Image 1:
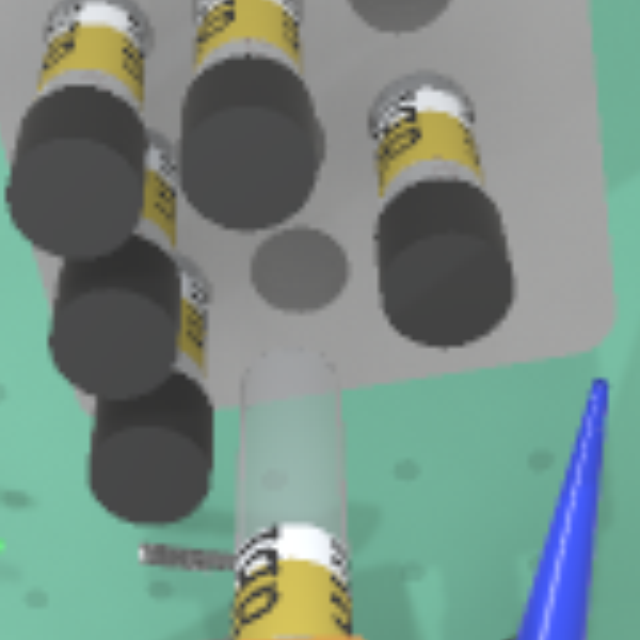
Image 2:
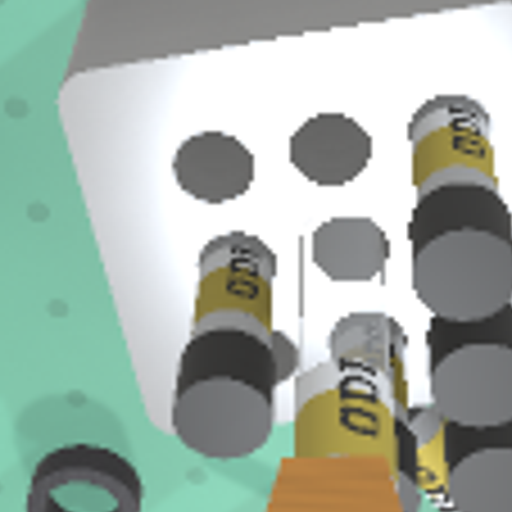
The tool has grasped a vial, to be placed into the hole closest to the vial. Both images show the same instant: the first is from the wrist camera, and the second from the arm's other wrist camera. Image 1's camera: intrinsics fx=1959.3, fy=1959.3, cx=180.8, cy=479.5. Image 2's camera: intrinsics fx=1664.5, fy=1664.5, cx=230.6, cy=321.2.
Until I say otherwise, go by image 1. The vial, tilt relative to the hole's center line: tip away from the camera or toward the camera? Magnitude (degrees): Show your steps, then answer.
Tip at (290, 384)
30 mm back along its center line: (291, 550)
If it were straight, that would be at (296, 555)
The difference has a component of 5.0 px toward the camera
At about 7.94 px/mm, that's 5.0 / 7.94 = 0.6 mm
Its rear end leans asin(0.6 / 30) = 1° that way, so its tip points away from the camera
Final answer: away, 1°

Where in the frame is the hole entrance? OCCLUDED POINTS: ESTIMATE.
(299, 271)

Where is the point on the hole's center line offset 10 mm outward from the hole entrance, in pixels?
(301, 315)

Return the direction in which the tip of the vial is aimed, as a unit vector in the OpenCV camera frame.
[0.04, -0.58, 0.81]

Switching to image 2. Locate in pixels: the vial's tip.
(340, 240)

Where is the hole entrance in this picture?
(330, 149)

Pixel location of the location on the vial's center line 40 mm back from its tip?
(344, 436)

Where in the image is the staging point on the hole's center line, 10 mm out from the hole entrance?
(330, 184)

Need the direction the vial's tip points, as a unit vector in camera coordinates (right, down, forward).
[0.04, -0.58, 0.81]

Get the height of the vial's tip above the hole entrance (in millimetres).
24.5 mm

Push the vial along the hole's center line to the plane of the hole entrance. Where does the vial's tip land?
(340, 149)

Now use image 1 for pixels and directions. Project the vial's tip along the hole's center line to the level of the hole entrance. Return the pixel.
(287, 271)
